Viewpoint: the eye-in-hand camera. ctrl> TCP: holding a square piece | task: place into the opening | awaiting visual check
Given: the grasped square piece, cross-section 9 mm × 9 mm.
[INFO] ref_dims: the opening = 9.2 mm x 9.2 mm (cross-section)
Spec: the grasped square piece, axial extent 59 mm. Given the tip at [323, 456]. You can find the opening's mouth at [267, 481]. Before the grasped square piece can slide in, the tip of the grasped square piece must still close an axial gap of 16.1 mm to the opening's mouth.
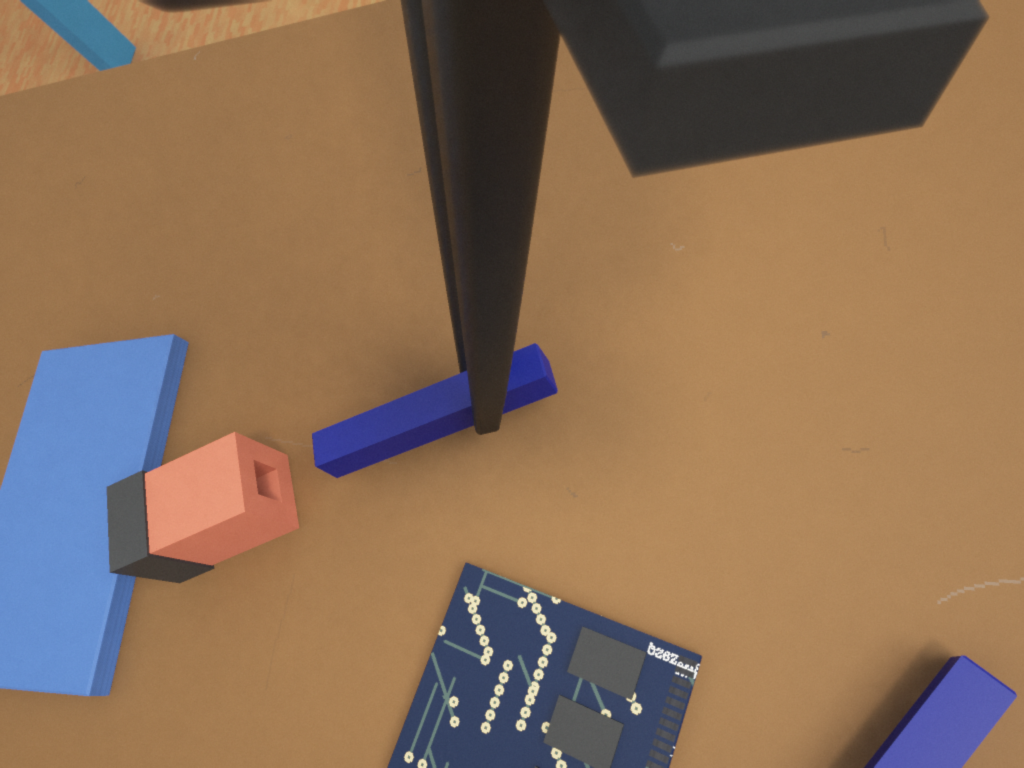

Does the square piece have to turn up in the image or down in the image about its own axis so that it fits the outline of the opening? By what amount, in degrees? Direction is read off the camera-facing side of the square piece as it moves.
Down, 4°
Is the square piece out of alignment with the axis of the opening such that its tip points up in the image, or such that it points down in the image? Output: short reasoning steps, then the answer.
Tip at [323, 456]
50 mm back along its center line: [510, 382]
If it were straight, that would be at [508, 374]
The difference has a component of 8.6 px down in the image
At about 4.38 px/mm, that's 8.6 / 4.38 = 2.0 mm
Its back end leans asin(2.0 / 50) = 2° that way, so its tip points up in the image
So: Up
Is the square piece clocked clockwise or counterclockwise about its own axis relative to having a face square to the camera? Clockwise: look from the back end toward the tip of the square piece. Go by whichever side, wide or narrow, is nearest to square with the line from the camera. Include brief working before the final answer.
Across its tip, its midline runs from [321, 441] to [324, 471]
Square to the camera, that would run from [316, 441] to [329, 472]
So it's rolled about 31° clockwise
So: Clockwise
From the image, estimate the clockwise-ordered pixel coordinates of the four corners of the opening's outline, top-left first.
[253, 459], [276, 469], [282, 502], [258, 494]
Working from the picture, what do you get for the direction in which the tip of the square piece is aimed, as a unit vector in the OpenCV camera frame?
[-0.91, 0.36, 0.21]
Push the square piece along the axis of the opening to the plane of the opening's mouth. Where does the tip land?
[267, 481]
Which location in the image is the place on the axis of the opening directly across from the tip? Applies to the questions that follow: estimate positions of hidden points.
[323, 456]
